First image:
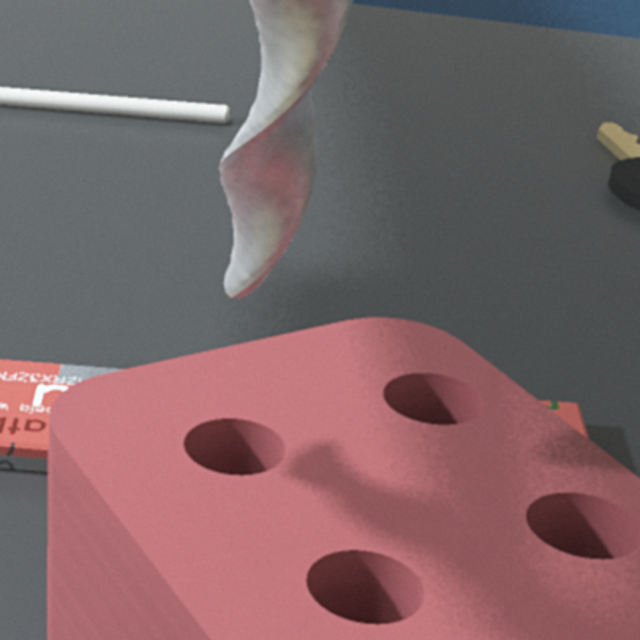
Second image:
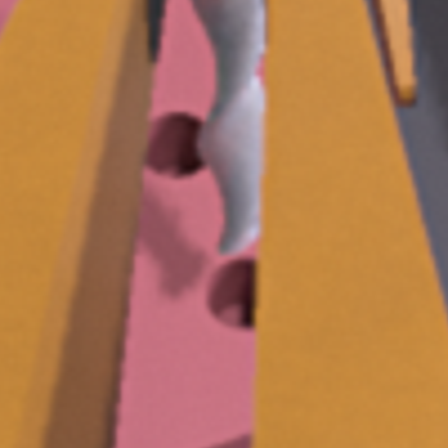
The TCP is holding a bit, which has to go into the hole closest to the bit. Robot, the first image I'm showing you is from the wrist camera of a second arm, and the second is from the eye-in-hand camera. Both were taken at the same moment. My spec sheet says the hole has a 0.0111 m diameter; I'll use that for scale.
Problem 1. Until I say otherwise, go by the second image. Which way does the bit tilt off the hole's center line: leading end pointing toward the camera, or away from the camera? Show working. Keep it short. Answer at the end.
If it were straight, the bit would be seen about 23° from end-on
It's seen about 44° from end-on
Its top leans 44 - 23 = 21° away from the camera, so its leading end points toward the camera
Final answer: Toward
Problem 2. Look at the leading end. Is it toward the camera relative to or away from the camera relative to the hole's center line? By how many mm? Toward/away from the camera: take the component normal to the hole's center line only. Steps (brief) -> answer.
The second image: leading end at [240, 233], hole at [245, 293]
The first image: leading end at [249, 267], hole at [234, 446]
Let g be the gap along the axis, d the offset away from the second image's camera, and s the offset to the right in the second image
s ≈ 0.0 mm
In the second image it looks 7.8 mm out along the axis: 0.35 g + 0.94 d = 7.8
In the first image it looks 18.2 mm out along the axis: 0.83 g - 0.54 d - 0.13 s = 18.2
Solving: g = 22.0 mm, d = 0.1 mm
Final answer: Away, 0.1 mm
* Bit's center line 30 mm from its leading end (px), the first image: [290, 37]
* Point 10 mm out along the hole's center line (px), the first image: [241, 368]
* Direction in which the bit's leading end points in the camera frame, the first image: [0.03, 0.60, 0.80]
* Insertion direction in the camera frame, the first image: [0.02, 0.85, 0.53]
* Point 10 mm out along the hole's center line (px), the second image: [243, 267]
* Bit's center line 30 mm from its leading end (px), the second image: [232, 48]
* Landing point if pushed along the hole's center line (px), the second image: [245, 293]
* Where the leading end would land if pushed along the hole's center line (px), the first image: [234, 446]
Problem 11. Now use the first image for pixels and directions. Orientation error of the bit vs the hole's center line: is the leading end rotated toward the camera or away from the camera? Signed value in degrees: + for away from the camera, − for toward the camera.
+21
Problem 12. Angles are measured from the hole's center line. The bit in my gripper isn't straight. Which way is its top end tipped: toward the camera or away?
Toward the camera.
